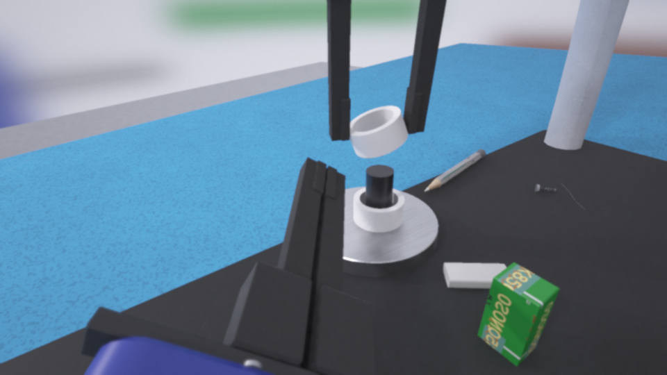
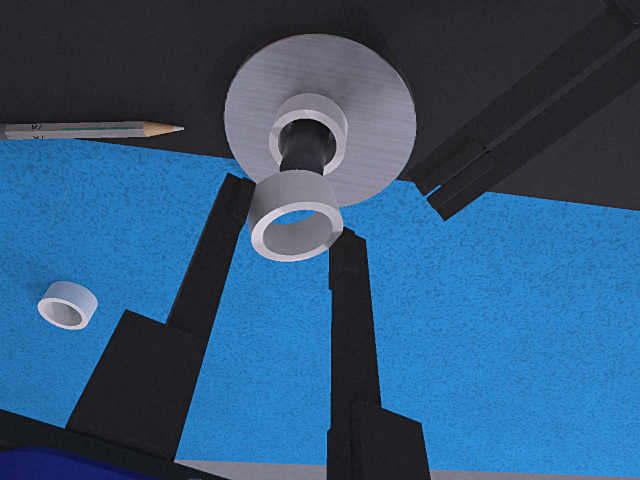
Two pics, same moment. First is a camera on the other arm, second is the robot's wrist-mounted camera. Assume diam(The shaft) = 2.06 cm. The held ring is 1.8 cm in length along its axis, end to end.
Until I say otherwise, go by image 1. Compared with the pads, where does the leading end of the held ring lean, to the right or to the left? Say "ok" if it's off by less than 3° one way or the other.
right
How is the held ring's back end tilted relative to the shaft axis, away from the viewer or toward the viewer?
toward
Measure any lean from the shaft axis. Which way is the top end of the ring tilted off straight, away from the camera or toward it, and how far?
Toward the camera, 6 degrees
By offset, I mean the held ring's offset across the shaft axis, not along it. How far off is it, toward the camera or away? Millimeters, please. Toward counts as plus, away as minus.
-3.3 mm
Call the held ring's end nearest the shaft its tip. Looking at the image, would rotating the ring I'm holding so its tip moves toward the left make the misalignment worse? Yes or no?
No
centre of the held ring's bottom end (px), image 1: [381, 142]
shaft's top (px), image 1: [379, 170]
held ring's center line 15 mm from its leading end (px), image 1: [374, 124]
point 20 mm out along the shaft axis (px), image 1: [380, 145]
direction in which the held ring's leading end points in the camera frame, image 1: [0.38, 0.77, 0.51]
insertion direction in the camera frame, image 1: [0.02, 0.87, 0.50]
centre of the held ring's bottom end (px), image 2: [290, 201]
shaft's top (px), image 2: [301, 171]
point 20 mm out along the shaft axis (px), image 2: [295, 197]
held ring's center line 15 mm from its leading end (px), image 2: [296, 228]
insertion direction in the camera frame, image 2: [0.09, -0.66, 0.74]
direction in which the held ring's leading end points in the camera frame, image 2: [-0.22, -0.78, 0.59]
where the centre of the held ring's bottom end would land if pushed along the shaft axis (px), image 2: [296, 175]
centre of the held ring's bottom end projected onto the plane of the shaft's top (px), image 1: [380, 168]
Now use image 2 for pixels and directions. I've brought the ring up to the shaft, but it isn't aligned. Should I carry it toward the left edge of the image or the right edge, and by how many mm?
The right edge, 2.0 mm
